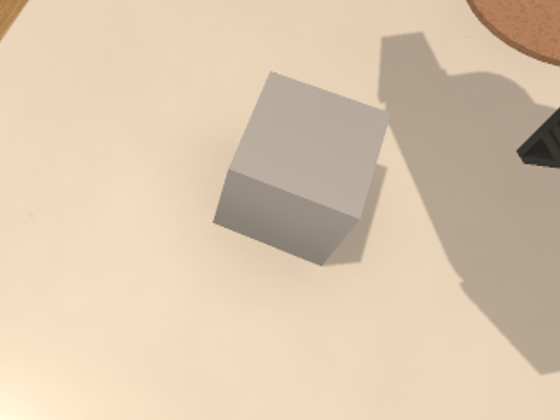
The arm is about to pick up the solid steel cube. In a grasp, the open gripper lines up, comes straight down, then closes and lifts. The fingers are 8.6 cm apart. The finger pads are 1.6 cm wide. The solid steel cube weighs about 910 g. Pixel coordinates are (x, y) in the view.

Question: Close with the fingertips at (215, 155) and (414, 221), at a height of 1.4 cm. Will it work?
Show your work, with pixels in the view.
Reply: Way in: clear.
The fingers overlap it by 3.5 cm from their tips.
Width at the pads: 4.8 cm
Once gripped, the pads press on it head-on.
Weight: about 910 g
Center of mass: (296, 171), 0.2 cm horizontally from the middle of where it's gripped
The pads can hold that.
Answer: Yes
